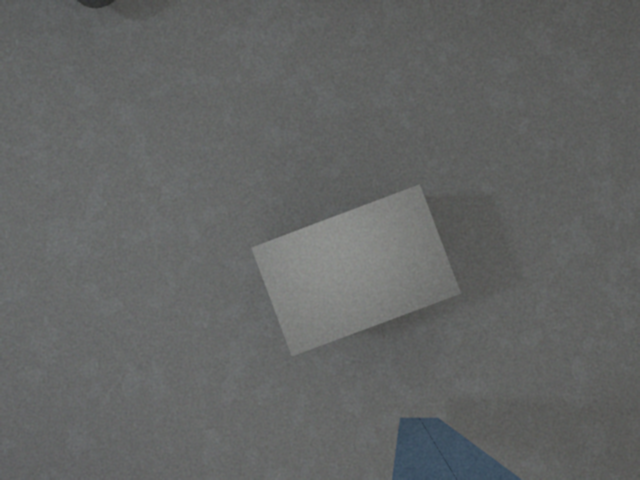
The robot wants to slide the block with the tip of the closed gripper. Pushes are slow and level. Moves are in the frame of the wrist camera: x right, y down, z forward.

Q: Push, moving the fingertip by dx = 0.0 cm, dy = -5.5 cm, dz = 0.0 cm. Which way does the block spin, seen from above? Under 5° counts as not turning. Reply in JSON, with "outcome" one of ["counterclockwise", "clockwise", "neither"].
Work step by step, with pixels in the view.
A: The push goes from (417, 436) to (417, 260).
In the view, it goes mostly up.
The center of mass is at (352, 267).
The push's line passes right of the center of mass.
Pushing up, right of the center of mass, turns it counterclockwise.
Answer: {"outcome": "counterclockwise"}
